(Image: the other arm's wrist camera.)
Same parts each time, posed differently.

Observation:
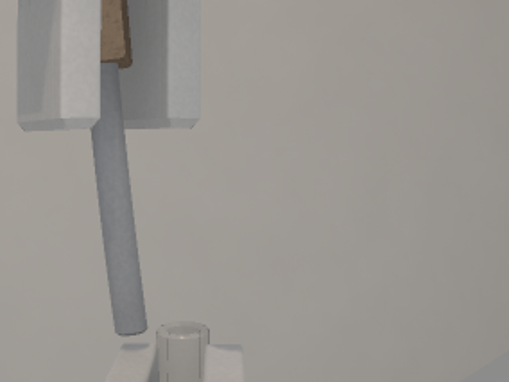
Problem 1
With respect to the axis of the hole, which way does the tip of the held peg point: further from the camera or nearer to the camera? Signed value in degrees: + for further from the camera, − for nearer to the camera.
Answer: -5
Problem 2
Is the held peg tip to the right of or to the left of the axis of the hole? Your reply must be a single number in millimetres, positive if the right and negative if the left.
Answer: -9.3
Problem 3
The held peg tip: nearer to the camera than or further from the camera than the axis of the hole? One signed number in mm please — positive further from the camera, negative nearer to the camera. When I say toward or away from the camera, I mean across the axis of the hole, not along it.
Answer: -6.1
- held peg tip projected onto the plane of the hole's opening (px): (132,340)
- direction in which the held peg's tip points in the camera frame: [0.11, 0.99, 0.08]

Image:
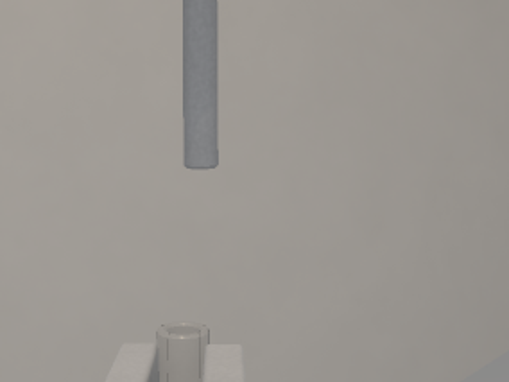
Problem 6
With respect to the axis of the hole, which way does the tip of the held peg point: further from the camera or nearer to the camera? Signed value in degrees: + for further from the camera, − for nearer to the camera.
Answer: 3
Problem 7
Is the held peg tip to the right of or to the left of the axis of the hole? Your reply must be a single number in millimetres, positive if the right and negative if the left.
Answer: 3.5
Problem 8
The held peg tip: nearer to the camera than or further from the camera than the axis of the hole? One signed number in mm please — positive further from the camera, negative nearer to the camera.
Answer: -5.8
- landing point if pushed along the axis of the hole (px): (202,338)
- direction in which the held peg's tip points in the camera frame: [0.01, 0.98, 0.21]

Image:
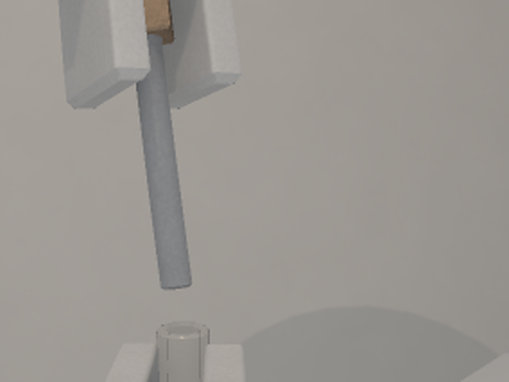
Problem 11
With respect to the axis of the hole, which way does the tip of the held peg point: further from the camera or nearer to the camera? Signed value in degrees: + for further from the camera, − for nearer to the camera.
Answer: -10
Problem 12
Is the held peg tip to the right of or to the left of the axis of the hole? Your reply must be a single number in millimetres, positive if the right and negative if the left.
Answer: -1.0
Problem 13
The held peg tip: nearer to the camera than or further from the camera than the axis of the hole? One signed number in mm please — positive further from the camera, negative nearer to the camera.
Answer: -0.7
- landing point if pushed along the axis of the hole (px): (177,329)
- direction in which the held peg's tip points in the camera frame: [0.13, 0.99, 0.00]

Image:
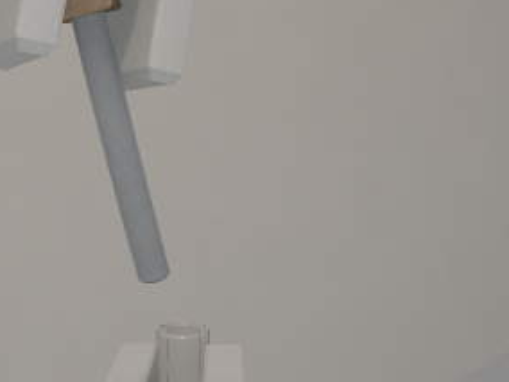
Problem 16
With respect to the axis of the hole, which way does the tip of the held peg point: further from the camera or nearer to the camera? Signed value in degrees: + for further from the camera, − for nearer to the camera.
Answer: 8
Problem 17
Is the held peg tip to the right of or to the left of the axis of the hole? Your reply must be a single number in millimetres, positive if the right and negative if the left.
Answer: -4.9
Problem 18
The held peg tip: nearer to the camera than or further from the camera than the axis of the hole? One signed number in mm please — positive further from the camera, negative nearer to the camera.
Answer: -2.5
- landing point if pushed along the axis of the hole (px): (156,333)
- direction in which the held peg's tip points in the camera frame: [0.21, 0.93, 0.31]

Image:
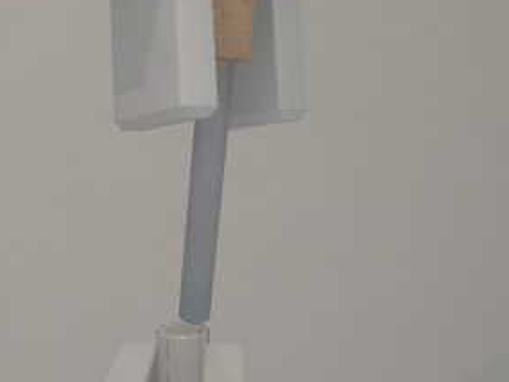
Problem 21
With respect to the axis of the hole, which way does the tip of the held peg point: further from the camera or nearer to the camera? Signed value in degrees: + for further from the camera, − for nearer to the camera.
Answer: 8
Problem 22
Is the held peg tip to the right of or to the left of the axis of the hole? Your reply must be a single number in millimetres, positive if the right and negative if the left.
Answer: 2.1
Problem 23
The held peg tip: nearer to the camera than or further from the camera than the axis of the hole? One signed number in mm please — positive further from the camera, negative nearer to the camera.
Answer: -0.2
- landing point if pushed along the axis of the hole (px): (194,328)
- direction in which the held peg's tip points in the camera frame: [-0.10, 0.95, 0.29]

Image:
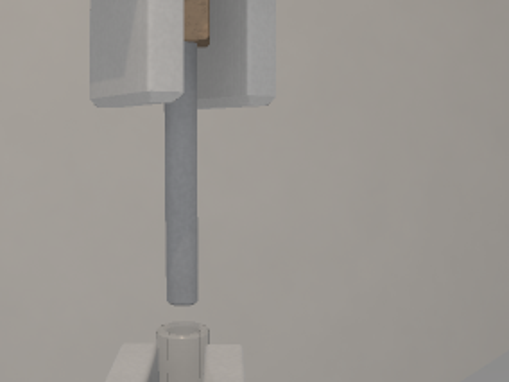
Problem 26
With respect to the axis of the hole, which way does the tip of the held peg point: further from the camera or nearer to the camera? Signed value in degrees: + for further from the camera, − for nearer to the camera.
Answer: 0
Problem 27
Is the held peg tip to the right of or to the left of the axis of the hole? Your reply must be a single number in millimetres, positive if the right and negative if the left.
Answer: 0.0
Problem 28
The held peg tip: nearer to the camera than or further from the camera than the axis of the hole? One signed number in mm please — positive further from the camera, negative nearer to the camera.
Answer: 0.0
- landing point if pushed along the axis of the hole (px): (182,328)
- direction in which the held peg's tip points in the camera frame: [0.00, 0.99, 0.16]

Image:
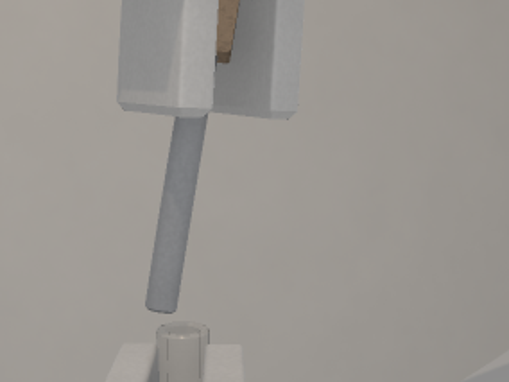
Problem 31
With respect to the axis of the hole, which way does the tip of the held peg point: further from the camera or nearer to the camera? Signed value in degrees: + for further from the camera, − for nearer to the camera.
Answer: -6
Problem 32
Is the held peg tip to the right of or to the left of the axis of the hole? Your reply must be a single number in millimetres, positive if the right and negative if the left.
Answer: -4.1
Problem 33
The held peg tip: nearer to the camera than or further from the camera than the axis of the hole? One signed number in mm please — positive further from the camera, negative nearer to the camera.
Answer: -2.5
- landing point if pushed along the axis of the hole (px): (160,333)
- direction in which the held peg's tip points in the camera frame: [-0.16, 0.99, 0.05]
